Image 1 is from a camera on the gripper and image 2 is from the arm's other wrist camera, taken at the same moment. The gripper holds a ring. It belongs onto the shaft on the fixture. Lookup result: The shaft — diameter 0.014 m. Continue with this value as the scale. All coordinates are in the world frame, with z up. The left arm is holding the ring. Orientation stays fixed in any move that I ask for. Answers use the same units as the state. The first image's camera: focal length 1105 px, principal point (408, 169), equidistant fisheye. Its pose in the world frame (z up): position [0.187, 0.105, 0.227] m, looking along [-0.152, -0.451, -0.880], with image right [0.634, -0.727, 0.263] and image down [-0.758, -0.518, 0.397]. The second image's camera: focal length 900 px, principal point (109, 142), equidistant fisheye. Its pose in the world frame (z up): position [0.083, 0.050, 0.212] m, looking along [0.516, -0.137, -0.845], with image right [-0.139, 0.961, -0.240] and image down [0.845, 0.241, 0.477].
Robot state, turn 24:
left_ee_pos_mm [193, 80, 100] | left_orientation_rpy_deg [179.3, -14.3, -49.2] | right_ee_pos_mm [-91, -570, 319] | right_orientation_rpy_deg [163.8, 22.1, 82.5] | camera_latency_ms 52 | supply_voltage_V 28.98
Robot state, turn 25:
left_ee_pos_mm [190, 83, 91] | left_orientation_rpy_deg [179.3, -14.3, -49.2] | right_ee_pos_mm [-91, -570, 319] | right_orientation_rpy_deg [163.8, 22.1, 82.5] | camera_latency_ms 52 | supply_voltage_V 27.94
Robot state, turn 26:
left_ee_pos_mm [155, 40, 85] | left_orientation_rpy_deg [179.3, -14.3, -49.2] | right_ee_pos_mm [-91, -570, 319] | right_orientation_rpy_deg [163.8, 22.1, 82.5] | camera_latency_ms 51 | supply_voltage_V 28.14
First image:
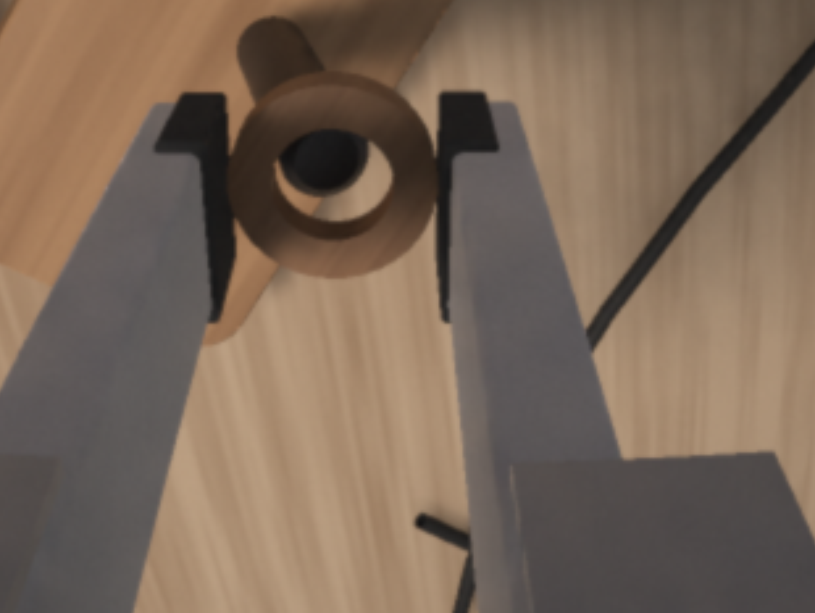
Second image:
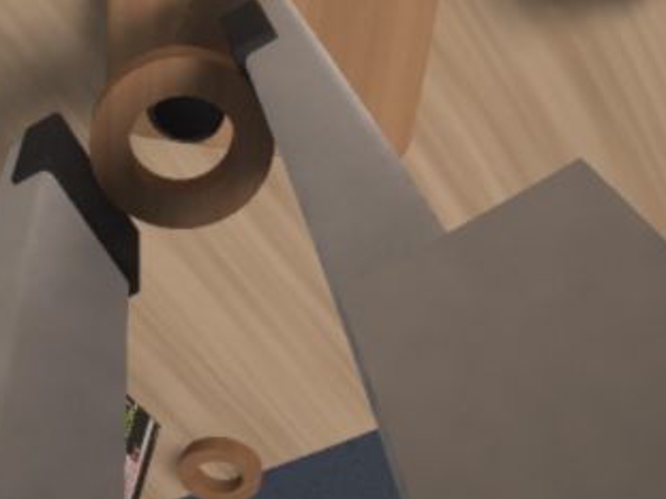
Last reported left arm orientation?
[179.3, -14.3, -49.2]
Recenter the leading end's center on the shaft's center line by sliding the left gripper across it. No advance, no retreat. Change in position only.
[-1, -1, 0]
